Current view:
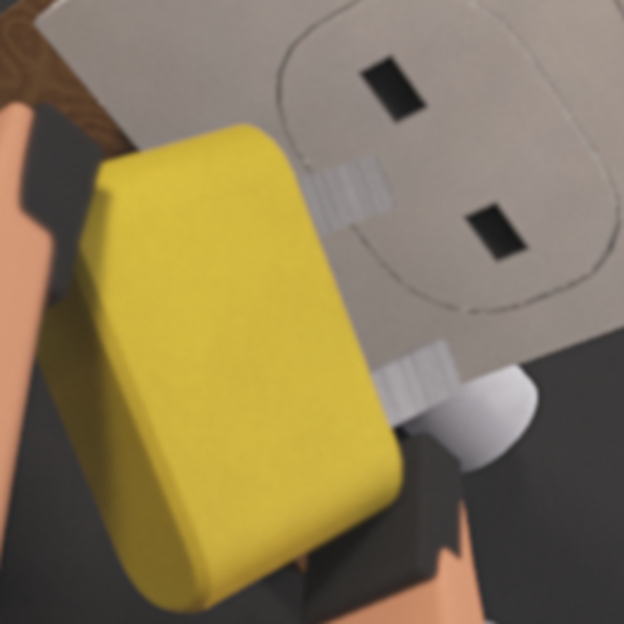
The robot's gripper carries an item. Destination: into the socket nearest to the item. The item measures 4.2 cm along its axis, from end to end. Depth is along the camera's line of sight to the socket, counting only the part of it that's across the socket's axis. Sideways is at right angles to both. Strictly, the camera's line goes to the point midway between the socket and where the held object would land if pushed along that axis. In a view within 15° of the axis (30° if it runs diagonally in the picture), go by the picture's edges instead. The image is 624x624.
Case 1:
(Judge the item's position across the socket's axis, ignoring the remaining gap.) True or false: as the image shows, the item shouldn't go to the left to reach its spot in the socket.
False

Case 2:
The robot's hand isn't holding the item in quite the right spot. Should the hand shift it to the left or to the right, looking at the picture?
It should shift it to the left.

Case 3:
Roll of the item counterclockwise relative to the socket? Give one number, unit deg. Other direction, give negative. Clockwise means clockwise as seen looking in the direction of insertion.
-1

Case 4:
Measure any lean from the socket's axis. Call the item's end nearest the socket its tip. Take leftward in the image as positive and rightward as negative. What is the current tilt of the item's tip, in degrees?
-28°

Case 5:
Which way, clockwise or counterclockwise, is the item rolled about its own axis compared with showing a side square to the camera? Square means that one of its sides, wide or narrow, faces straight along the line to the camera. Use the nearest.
Clockwise

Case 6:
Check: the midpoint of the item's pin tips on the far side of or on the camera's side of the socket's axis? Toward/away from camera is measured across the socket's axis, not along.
Far side

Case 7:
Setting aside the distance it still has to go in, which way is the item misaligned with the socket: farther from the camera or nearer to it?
Farther

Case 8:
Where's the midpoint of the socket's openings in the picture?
(446,163)

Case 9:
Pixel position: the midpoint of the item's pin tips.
(413,274)

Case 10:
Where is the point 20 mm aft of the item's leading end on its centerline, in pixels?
(277,332)

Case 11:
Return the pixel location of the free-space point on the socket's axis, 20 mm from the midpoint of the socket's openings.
(391,257)

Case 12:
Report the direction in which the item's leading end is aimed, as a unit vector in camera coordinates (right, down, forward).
[0.68, -0.35, 0.65]

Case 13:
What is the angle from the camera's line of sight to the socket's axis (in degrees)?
37°

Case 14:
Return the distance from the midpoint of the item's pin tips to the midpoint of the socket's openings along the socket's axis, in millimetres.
16.9 mm

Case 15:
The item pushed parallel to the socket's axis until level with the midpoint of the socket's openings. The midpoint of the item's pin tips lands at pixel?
(457,195)

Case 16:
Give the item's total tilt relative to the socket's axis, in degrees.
28°
